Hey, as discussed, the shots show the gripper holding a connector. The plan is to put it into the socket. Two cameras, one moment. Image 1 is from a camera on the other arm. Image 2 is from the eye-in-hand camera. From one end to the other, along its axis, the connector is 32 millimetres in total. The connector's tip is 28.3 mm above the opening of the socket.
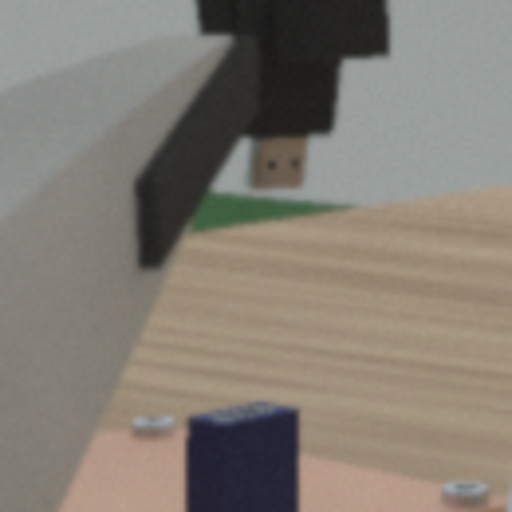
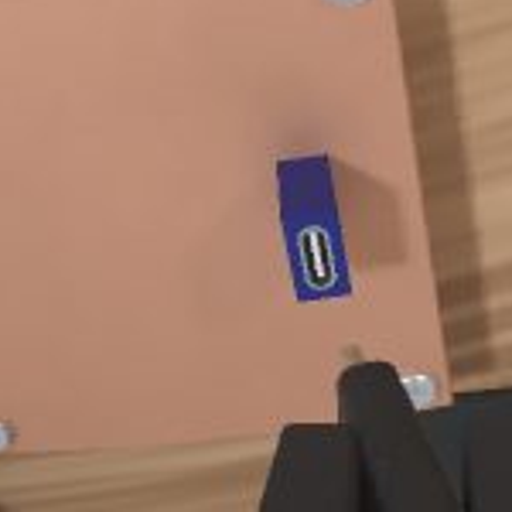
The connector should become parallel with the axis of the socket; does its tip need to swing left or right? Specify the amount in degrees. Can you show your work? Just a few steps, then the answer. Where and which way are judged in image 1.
Tip at (274, 187)
10 mm back along its center line: (283, 109)
If it were straight, that would be at (275, 107)
The difference has a component of 7.6 px right
At about 8.16 px/mm, that's 7.6 / 8.16 = 0.9 mm
Its tail end leans asin(0.9 / 10) = 5° that way, so its tip points left
=> right, 5°
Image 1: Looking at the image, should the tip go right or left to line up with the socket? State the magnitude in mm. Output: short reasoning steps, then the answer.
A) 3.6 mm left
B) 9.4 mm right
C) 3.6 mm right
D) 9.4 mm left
Tip at (274, 187), socket at (243, 412)
Gap along the axis ≈ 28.3 mm
Pushed straight in, it lands at (272, 411)
Its miss has a component of 28.9 px right
Scale that way ≈ 8.13 px/mm
Offset = 28.9 / 8.13 = 3.6 mm
=> A
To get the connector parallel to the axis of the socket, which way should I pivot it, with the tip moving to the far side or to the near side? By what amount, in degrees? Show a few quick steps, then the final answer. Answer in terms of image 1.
If it were straight, the connector would be seen about 83° from end-on
It's seen about 77° from end-on
Its tail end leans 83 - 77 = 6° to the near side, so its tip points to the far side
=> near side, 6°
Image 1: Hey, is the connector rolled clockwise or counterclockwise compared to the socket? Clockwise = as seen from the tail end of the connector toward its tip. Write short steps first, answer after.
Across its tip, its midline runs from (247, 189) to (301, 185)
Matched to the socket, that would run from (250, 190) to (298, 184)
So it's rolled about 6° clockwise
=> clockwise
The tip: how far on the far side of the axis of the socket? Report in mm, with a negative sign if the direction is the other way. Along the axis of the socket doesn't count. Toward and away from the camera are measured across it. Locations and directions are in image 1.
0.6
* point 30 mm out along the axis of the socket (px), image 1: (245, 174)
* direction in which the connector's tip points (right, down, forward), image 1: [-0.13, 0.98, 0.14]
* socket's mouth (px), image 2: (317, 258)
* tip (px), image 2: (350, 375)
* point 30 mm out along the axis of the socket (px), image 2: (337, 410)
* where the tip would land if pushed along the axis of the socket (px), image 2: (329, 235)
